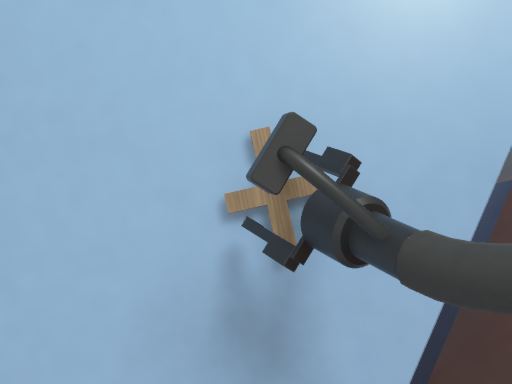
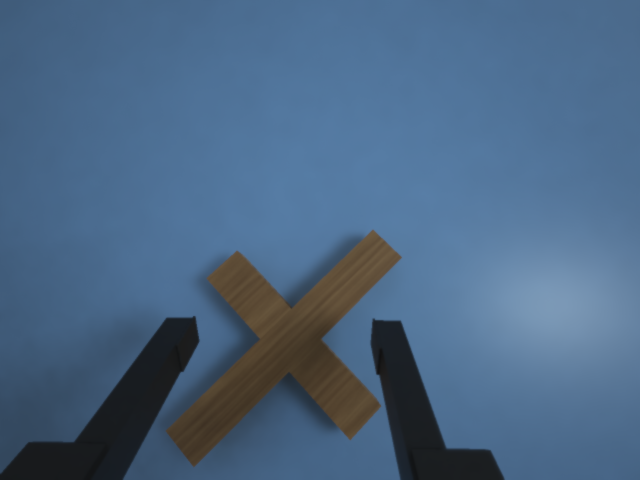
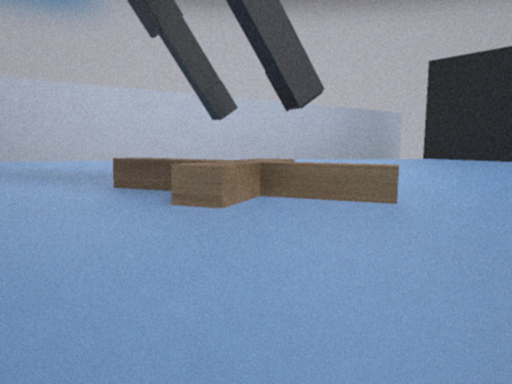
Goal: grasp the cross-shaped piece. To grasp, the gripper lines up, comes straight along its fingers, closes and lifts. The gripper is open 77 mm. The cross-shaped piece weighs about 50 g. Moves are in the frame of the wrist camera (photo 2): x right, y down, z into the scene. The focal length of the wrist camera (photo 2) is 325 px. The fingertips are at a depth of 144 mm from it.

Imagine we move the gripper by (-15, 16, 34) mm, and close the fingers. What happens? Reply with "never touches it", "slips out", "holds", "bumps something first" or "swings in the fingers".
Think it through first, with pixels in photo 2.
Open fingertips: (194, 341) and (334, 343)
Their height above the table: 6 mm
Way in: a finger hits the cross-shaped piece at (335, 376).
Answer: bumps something first

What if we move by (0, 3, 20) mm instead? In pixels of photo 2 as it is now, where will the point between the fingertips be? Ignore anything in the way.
(288, 325)

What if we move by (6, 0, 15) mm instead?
(300, 321)
